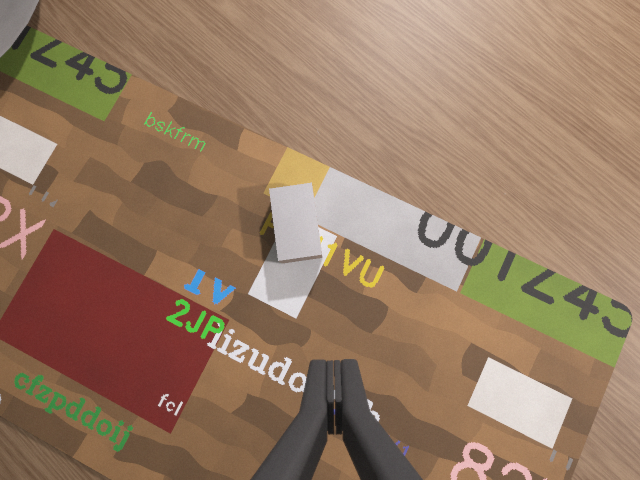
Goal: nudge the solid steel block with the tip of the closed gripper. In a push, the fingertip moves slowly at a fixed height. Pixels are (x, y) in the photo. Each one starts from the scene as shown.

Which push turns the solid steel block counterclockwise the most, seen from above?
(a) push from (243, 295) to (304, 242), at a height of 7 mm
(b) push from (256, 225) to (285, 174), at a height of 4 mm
(a)
